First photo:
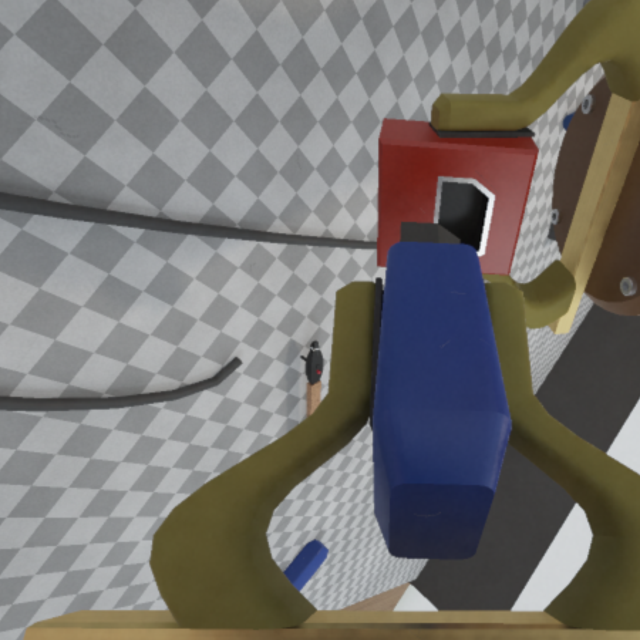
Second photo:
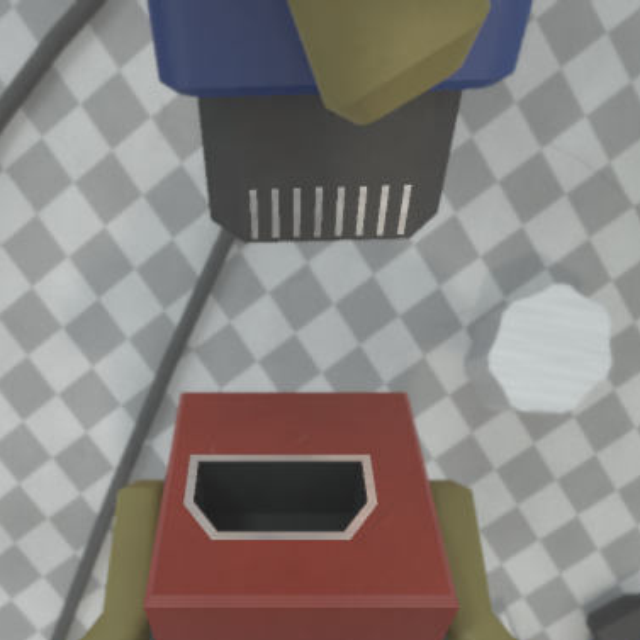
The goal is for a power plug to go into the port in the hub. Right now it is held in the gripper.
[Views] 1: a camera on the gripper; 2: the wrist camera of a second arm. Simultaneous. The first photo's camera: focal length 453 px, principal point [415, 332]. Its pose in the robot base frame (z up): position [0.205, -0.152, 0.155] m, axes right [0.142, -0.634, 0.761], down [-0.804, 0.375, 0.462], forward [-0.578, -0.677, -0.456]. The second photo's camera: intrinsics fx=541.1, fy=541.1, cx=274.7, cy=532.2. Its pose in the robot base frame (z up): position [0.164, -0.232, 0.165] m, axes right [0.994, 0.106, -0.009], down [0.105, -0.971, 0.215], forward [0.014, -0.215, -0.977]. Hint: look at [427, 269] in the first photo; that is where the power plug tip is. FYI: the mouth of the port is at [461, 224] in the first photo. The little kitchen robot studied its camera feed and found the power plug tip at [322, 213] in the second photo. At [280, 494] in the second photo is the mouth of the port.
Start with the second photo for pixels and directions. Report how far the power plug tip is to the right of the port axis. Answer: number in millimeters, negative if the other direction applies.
3.1
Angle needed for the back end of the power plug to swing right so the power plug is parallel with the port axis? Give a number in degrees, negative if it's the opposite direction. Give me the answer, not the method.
1
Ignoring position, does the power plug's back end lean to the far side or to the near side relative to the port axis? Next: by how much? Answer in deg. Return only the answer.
1° to the near side
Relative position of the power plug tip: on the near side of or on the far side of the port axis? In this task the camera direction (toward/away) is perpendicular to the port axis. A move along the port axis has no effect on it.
far side
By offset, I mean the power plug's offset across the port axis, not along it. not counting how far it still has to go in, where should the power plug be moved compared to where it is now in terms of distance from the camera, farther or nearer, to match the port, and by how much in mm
nearer, 8.6 mm
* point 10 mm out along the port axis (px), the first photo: [464, 245]
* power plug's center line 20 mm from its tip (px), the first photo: [430, 341]
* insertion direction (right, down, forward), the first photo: [0.02, -0.64, 0.77]
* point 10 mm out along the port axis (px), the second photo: [281, 428]
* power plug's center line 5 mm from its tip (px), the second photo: [326, 146]
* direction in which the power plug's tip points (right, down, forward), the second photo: [0.02, 0.60, 0.80]
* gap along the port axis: 26.7 mm
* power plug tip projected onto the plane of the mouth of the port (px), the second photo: [308, 444]
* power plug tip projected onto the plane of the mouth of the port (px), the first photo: [426, 207]
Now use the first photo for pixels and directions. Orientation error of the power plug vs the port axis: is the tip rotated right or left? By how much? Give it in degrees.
1° left
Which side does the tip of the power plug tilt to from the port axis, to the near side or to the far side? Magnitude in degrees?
1° to the near side
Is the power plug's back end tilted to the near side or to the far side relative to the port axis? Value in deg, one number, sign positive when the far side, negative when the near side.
1
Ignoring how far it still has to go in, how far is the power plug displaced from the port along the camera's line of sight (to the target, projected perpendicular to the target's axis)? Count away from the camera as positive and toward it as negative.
-5.0 mm
